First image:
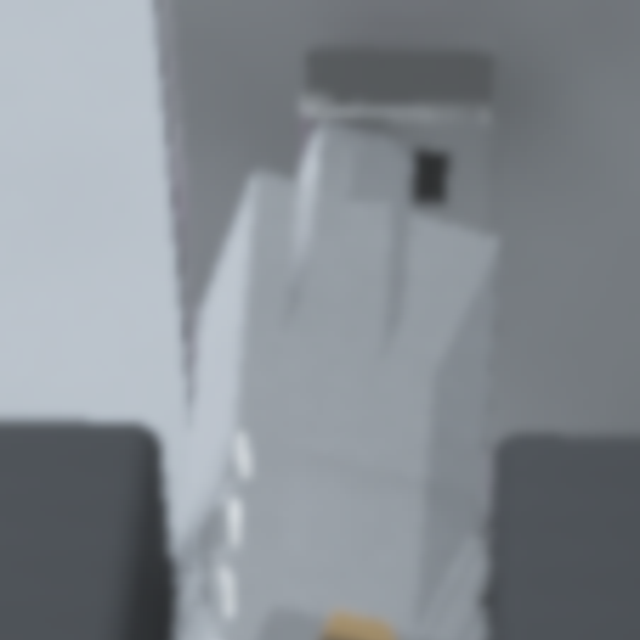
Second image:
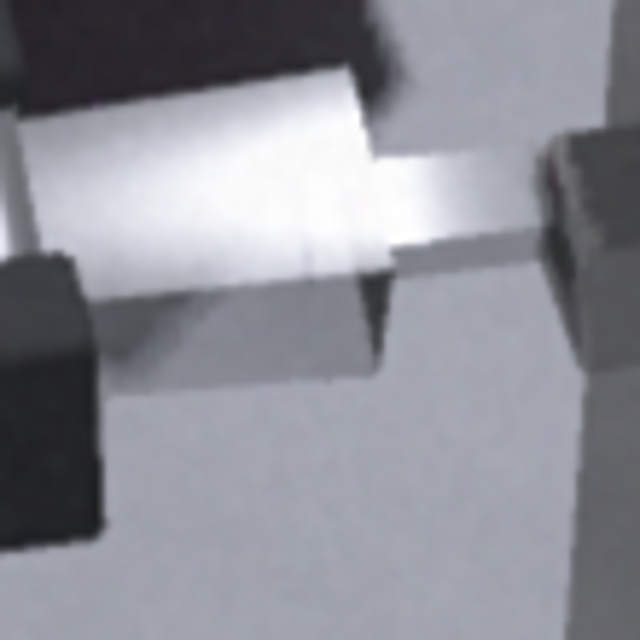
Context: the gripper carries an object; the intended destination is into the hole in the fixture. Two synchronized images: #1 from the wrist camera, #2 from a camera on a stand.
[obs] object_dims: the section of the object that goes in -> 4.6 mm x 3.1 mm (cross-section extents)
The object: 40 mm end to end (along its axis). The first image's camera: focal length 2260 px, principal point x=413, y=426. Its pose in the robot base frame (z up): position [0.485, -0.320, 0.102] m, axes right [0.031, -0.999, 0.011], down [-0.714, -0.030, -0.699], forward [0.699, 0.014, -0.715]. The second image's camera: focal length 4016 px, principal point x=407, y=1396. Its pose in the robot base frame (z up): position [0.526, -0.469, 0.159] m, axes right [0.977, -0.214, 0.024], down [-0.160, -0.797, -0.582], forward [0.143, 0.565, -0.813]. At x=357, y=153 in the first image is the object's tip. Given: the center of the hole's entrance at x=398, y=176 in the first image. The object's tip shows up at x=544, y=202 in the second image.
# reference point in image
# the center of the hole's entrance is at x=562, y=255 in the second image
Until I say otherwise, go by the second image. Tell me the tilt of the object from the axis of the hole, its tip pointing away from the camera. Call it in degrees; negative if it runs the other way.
0

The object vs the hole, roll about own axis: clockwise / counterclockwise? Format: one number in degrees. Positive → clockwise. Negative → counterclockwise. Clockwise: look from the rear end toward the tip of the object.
18

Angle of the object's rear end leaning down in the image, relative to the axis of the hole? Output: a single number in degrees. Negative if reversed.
0
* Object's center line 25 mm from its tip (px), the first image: x=327, y=547
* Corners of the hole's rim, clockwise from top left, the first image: x=347, y=147, x=449, y=150, x=447, y=204, x=348, y=201
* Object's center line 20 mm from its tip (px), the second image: x=136, y=251
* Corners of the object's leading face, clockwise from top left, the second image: x=539, y=142, x=558, y=224, x=550, y=260, x=531, y=180
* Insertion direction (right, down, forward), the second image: [0.98, -0.16, 0.14]
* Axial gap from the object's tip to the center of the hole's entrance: 0 mm
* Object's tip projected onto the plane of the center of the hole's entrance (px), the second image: x=554, y=200
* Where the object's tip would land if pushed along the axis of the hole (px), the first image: x=358, y=147

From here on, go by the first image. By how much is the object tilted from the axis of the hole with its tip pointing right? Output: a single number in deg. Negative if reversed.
0
